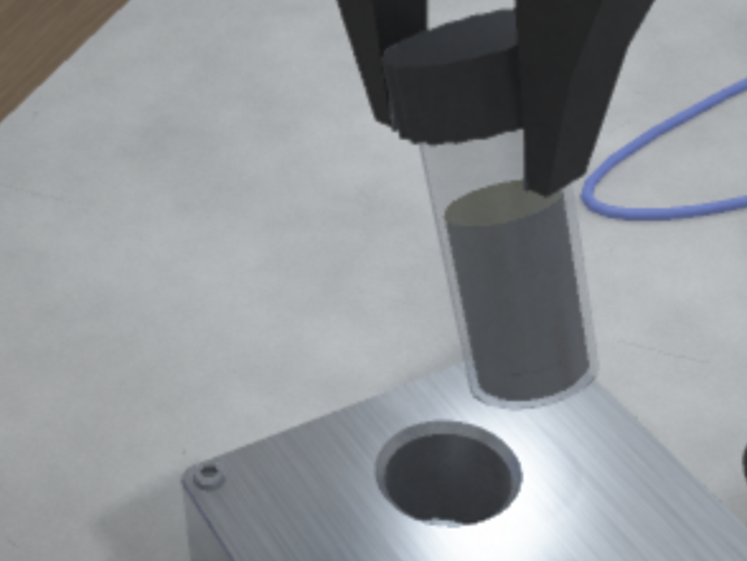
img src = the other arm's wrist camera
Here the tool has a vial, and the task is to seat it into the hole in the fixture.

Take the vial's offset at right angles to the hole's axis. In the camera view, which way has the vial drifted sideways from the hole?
To the right
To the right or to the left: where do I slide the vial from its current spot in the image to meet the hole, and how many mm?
To the left, 14.1 mm
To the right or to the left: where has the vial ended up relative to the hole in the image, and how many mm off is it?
To the right, 14.1 mm
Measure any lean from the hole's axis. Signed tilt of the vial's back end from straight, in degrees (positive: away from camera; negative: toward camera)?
+14°
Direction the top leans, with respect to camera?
Away from the camera.
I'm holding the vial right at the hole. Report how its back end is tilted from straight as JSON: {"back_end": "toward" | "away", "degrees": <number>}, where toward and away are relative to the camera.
{"back_end": "away", "degrees": 14}
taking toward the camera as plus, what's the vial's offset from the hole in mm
-10.7 mm
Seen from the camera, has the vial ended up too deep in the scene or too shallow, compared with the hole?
Too deep
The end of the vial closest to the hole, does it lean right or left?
It leans right.
